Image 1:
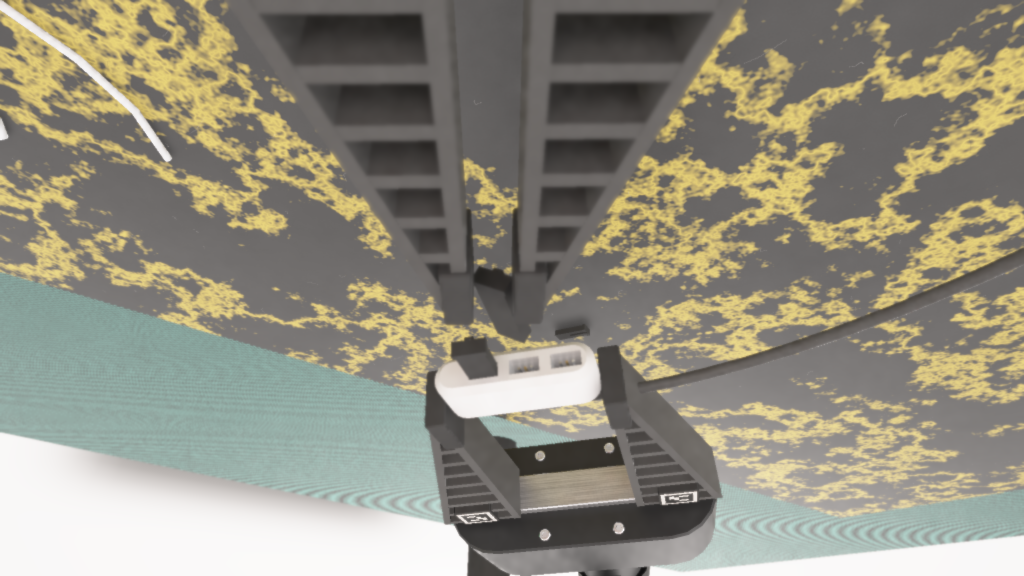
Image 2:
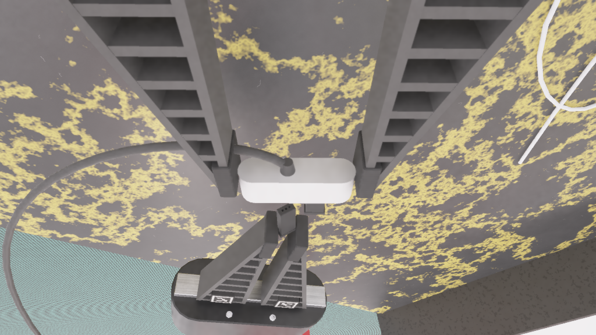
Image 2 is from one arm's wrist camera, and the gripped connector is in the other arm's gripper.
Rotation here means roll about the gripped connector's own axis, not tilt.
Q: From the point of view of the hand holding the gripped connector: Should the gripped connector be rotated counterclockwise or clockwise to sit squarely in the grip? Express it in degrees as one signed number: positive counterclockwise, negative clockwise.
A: 31
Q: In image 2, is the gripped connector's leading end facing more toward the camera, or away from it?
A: toward
